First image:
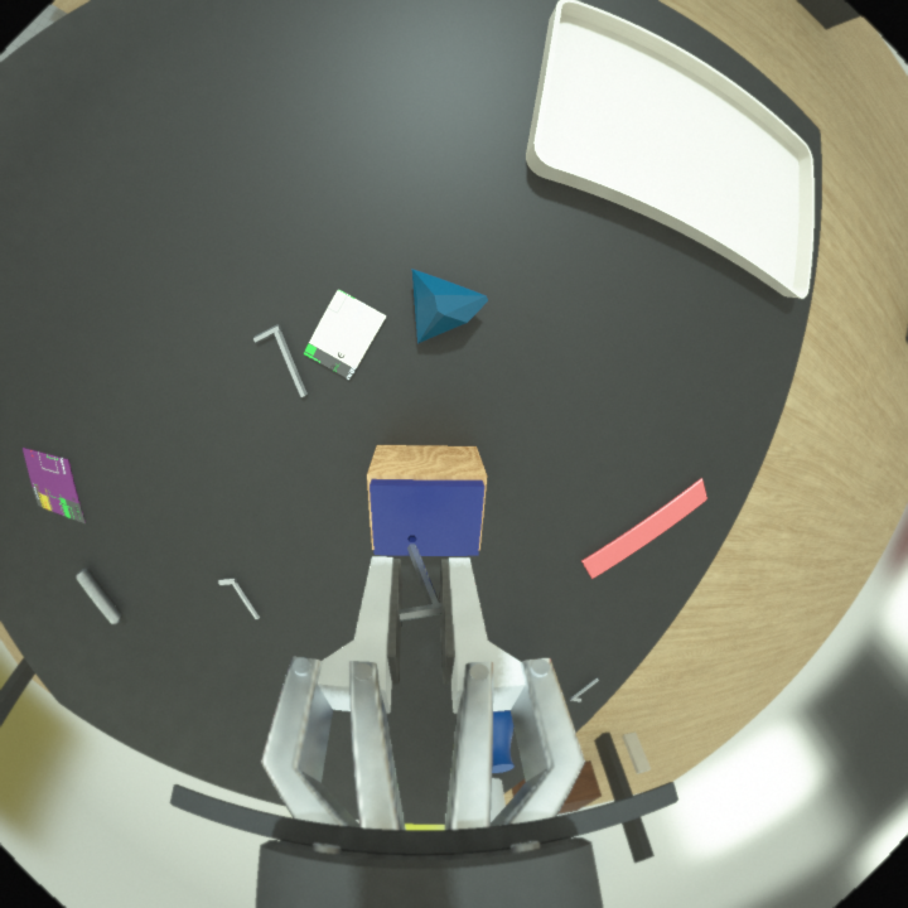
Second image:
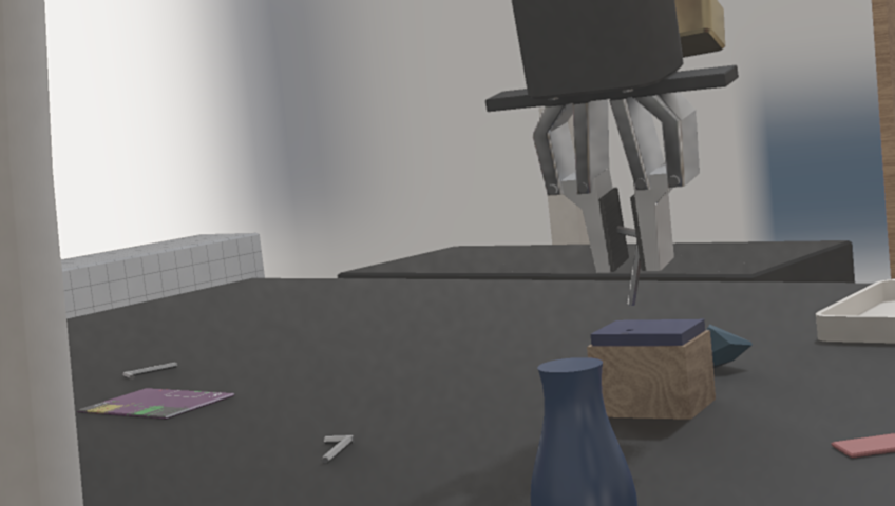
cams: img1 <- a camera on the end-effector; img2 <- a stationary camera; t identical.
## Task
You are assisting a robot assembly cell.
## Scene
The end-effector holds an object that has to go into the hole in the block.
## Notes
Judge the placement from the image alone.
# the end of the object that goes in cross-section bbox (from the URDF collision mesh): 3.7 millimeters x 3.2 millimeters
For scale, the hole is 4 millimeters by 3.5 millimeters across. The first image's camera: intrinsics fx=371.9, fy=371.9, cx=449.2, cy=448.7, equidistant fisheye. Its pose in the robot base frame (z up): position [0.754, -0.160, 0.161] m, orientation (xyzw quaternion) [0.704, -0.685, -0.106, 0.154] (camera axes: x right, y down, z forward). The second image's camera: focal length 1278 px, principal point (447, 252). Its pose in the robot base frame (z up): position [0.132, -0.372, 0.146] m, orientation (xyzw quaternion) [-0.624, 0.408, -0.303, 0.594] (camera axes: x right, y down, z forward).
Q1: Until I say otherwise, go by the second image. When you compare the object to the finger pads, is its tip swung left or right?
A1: Left
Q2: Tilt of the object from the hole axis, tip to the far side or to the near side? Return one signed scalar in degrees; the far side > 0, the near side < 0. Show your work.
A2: If it were straight, the object would be seen about 81° from end-on
It's seen about 75° from end-on
Its tail end leans 81 - 75 = 6° to the near side, so its tip points to the far side
Answer: 6
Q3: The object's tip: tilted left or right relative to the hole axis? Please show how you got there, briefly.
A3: Tip at (631, 304)
20 mm back along its center line: (637, 262)
If it were straight, that would be at (627, 261)
The difference has a component of 10.0 px right
At about 2.23 px/mm, that's 10.0 / 2.23 = 4.5 mm
Its tail end leans asin(4.5 / 20) = 13° that way, so its tip points left
Answer: Left
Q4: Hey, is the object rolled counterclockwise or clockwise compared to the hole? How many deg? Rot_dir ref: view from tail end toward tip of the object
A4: Unclear from this view: probably between 25° clockwise and 13° counterclockwise. I'd look again from closer, or from another side.
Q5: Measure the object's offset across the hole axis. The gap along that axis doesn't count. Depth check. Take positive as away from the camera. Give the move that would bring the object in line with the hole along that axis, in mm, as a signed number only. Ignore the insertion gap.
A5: -3.6
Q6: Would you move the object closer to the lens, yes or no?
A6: Yes
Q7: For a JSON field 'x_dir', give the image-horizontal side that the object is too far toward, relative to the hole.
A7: right
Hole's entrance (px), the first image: (412, 539)
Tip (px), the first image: (412, 547)
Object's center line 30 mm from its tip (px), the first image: (433, 602)
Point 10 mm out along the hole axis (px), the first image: (411, 554)
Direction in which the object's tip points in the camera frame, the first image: [-0.30, -0.36, 0.88]
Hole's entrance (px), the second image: (629, 330)
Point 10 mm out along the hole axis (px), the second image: (627, 308)
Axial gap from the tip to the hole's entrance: 11.0 mm
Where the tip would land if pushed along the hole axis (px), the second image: (633, 328)
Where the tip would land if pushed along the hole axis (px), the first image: (412, 530)
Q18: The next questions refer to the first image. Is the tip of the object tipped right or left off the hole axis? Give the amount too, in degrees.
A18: Left, 14°
